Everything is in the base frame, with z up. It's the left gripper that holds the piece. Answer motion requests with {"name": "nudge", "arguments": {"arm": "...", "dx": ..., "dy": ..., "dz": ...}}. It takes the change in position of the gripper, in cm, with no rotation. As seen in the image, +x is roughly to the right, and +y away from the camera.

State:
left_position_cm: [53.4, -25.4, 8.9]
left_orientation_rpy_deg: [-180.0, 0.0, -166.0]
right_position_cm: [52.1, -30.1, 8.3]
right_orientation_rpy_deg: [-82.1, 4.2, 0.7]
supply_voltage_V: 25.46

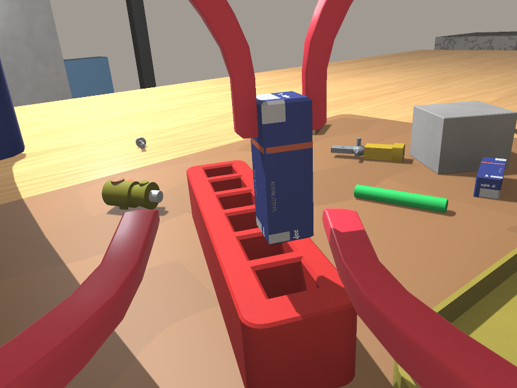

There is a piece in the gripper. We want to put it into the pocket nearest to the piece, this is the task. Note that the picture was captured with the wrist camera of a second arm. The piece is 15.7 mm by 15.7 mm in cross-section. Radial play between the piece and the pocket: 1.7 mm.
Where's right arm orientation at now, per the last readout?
[-82.1, 4.2, 0.7]
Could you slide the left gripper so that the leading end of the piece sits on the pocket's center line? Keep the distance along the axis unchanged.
{"name": "nudge", "arguments": {"arm": "left", "dx": 0.0, "dy": 0.0, "dz": 0.0}}
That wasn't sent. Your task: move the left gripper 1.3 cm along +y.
{"name": "nudge", "arguments": {"arm": "left", "dx": 0.0, "dy": 1.3, "dz": 0.0}}
